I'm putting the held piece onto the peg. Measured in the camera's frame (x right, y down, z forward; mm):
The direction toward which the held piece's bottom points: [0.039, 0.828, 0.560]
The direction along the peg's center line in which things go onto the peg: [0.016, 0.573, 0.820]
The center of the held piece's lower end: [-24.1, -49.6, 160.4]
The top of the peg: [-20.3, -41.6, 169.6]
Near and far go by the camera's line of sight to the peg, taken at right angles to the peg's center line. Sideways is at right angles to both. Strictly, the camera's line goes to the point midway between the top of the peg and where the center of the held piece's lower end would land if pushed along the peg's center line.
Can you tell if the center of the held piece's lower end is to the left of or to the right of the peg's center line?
Left

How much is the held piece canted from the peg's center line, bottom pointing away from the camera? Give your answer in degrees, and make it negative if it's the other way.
-21

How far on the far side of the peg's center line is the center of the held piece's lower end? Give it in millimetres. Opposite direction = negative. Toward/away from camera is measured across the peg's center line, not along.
2

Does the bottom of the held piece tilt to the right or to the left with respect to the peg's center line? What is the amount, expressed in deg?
Left, 2 degrees
